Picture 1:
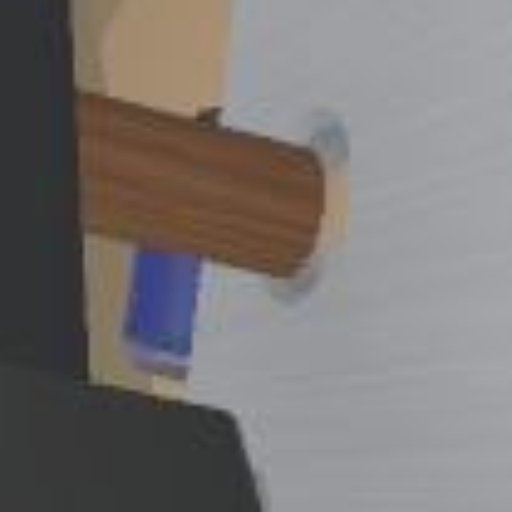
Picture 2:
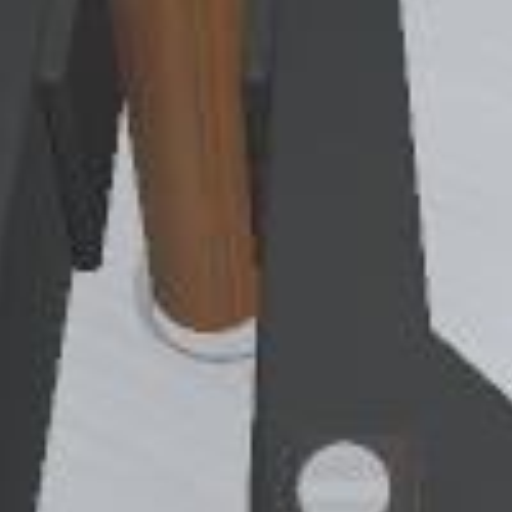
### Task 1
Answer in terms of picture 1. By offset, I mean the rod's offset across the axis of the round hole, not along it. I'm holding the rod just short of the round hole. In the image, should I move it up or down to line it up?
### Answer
up
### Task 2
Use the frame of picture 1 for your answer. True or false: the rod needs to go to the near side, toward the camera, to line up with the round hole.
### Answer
True
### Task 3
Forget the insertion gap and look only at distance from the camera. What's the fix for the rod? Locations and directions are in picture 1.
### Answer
Move it toward the camera.
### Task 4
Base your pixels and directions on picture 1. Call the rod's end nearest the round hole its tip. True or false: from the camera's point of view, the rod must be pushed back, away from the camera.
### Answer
False
